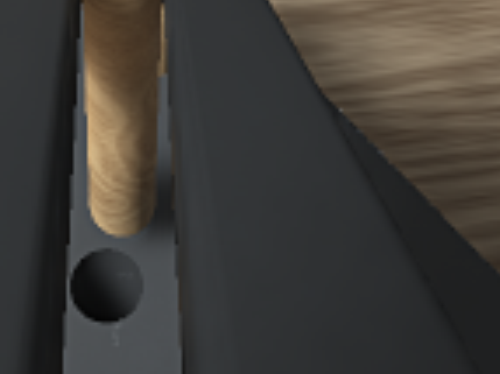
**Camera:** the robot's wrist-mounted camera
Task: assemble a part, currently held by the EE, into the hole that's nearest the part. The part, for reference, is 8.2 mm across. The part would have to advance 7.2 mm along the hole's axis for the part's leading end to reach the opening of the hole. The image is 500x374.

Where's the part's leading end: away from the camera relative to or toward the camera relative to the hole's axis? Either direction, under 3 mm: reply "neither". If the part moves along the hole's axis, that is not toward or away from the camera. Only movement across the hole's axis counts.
away
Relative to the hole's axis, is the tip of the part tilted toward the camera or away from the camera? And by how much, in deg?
away, 5°
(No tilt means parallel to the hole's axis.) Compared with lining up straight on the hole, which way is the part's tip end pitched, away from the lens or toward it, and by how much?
Away from the lens, 5°
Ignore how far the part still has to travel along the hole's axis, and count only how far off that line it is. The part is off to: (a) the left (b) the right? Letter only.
b
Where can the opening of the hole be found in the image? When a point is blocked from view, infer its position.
[106, 284]
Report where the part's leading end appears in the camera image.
[122, 202]
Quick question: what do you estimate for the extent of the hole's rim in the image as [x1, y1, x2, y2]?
[70, 248, 143, 323]
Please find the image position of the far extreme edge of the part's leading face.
[122, 170]
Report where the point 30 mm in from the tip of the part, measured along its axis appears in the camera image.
[122, 63]
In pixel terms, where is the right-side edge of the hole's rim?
[143, 284]
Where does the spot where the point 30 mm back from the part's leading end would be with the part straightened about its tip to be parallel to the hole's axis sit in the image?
[122, 42]
